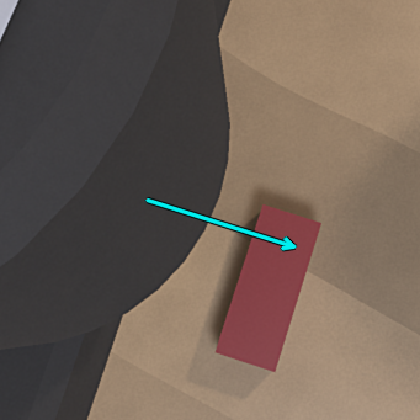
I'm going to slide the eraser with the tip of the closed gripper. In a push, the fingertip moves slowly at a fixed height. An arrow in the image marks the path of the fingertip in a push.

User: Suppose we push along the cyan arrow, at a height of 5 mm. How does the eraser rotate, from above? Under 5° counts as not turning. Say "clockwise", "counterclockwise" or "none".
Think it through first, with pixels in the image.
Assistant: The push goes from [147, 200] to [293, 246].
In the image, it goes mostly right.
The center of mass is at [268, 287].
The push's line passes above the center of mass.
Pushing right, above the center of mass, turns it clockwise.
Answer: clockwise
